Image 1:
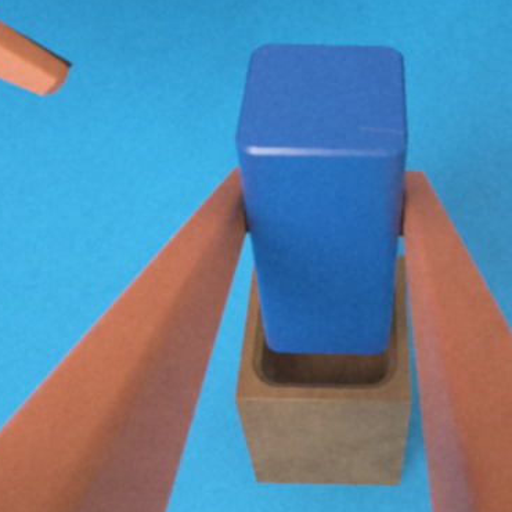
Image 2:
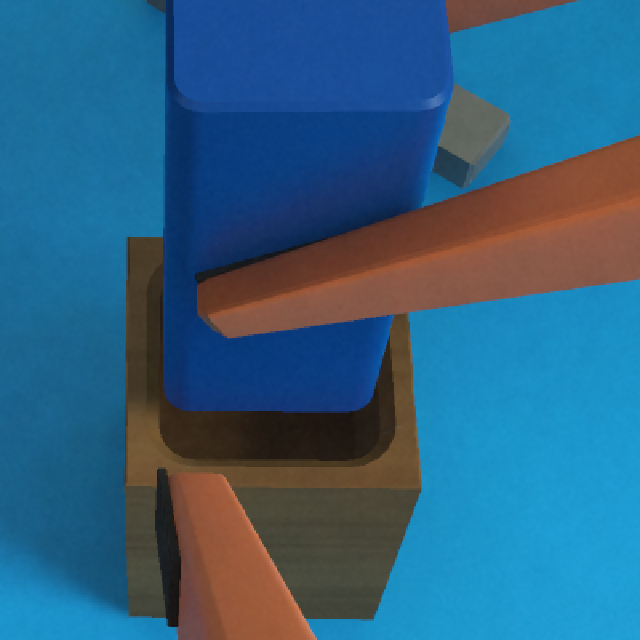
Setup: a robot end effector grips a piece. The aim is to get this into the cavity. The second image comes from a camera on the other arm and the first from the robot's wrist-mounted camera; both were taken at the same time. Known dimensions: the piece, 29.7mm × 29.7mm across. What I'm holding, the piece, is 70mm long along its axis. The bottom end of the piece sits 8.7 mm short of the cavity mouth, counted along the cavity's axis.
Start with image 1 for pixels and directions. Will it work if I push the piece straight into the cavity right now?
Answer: Yes. It's lined up and straight, so push it straight in.
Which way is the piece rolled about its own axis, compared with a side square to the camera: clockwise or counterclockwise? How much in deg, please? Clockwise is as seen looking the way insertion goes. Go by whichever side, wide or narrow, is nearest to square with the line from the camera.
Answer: Clockwise, 3 degrees
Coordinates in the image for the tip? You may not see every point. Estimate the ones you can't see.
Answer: (329, 300)
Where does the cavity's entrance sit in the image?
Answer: (326, 321)
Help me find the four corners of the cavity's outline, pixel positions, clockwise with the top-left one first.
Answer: (270, 267), (387, 269), (390, 381), (257, 379)
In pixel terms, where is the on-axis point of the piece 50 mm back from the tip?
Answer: (326, 167)
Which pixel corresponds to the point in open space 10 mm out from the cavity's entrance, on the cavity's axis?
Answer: (325, 300)
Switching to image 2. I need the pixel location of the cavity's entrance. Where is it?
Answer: (268, 355)
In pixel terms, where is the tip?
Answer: (265, 322)
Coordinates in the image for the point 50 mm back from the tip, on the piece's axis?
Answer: (291, 110)
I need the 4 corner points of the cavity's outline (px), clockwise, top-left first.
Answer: (159, 263), (371, 262), (384, 455), (159, 453)
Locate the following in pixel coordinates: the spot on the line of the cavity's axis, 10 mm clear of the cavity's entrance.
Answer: (272, 323)
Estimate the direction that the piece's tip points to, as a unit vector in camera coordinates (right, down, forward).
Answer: [0.05, 0.45, 0.89]
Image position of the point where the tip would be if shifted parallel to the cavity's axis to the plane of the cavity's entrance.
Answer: (262, 351)
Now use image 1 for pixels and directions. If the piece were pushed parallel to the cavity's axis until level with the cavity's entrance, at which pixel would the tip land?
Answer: (329, 318)
